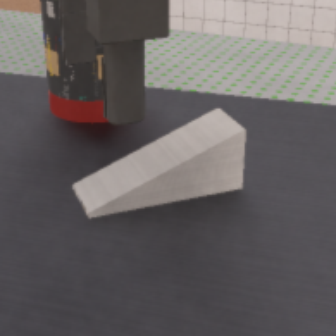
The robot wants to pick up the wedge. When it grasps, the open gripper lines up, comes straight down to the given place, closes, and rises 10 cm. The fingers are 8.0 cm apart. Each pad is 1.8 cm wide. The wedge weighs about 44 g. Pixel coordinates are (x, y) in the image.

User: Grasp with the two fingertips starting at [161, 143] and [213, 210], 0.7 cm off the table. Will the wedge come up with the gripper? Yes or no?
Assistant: Yes
